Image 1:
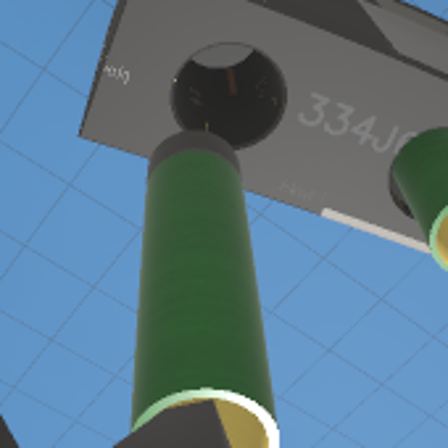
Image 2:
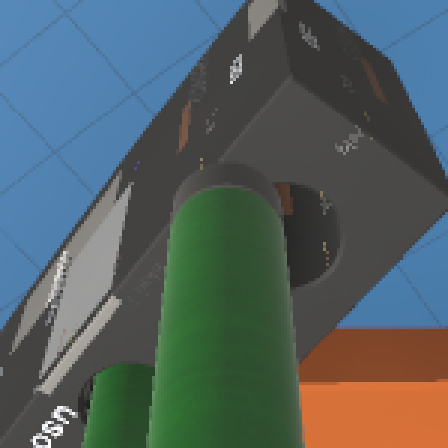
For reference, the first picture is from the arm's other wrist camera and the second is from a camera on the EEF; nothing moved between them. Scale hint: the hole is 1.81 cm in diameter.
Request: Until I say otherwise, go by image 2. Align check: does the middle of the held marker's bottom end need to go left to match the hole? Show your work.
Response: Leading end at (227, 208), hole at (282, 239)
Gap along the axis ≈ 6.6 mm
Pushed straight in, it lands at (227, 188)
Its miss has a component of 52.0 px left
Scale that way ≈ 6.77 px/mm
Offset = 52.0 / 6.77 = 7.7 mm
Final answer: No
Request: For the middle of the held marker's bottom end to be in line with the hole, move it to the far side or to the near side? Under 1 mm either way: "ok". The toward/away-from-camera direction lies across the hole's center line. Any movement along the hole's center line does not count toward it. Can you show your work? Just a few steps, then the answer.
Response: Image 2: leading end at (227, 208), hole at (282, 239)
Image 1: leading end at (193, 170), hole at (228, 97)
Let g be the gap along the axis, d the offset away from image 2's camera, and s the offset to the right in image 2
s ≈ -7.7 mm
In image 2 it looks -5.1 mm out along the axis: 0.47 g + 0.88 d + 0.05 s = -5.1
In image 1 it looks -7.4 mm across the axis (right is positive): 0.98 d - 0.19 s = -7.4
Solving: g = 6.9 mm, d = -9.0 mm
Final answer: Far side
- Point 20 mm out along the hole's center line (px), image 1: (236, 145)
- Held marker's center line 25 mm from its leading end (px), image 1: (196, 247)
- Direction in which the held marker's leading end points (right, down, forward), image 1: [-0.04, -0.59, 0.81]
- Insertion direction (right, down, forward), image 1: [-0.04, -0.59, 0.81]
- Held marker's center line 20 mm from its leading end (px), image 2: (226, 280)
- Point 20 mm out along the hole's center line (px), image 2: (288, 310)
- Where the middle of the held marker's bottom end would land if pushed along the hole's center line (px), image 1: (193, 154)
